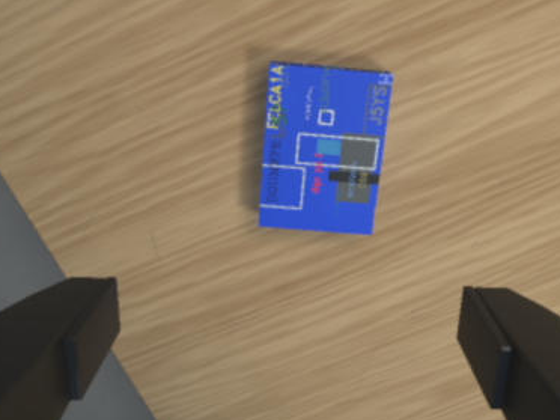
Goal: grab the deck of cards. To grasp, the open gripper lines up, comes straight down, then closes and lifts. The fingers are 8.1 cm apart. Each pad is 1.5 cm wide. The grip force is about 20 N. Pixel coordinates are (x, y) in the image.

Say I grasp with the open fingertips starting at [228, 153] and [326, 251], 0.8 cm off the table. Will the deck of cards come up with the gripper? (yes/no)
no
